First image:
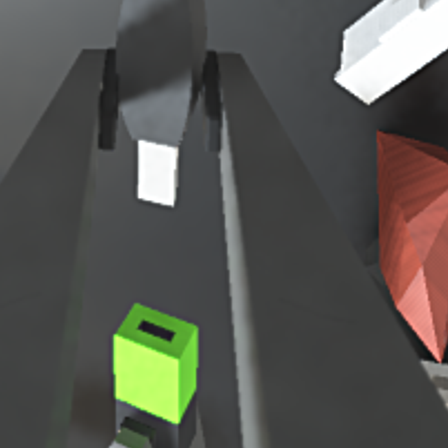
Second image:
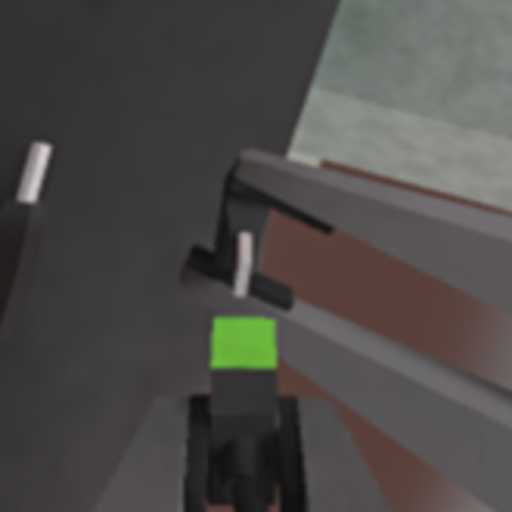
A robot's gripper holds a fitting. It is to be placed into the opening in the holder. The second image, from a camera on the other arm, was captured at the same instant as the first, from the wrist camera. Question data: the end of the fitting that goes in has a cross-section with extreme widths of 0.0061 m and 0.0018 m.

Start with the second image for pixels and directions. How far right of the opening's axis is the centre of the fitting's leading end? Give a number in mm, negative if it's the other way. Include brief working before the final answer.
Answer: Leading end at x=242, y=278, opening at x=243, y=360
Gap along the axis ≈ 26.7 mm
Pushed straight in, it lands at x=242, y=361
Its miss has a component of 0.7 px left
Scale that way ≈ 7.46 px/mm
Offset = 0.7 / 7.46 = 0.1 mm
So: -0.1
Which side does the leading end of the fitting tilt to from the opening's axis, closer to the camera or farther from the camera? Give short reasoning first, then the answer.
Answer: Leading end at x=242, y=278
30 mm back along its center line: x=242, y=214
If it were straight, that would be at x=242, y=210
The difference has a component of 4.6 px farther from the camera
At about 5.22 px/mm, that's 4.6 / 5.22 = 0.9 mm
Its rear end leans asin(0.9 / 30) = 2° that way, so its leading end points closer to the camera
So: closer
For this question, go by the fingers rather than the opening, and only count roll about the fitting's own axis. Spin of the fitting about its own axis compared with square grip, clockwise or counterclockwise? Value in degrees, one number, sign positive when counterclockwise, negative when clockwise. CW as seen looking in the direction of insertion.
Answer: -17
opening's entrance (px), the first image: x=156, y=330
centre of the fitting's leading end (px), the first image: x=157, y=198
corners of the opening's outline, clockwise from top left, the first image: x=142, y=319, x=176, y=332, x=170, y=342, x=136, y=329
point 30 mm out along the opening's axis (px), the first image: x=156, y=181
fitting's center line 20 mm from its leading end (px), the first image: x=160, y=92
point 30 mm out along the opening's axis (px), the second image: x=243, y=269
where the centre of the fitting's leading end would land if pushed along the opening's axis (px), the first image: x=157, y=330
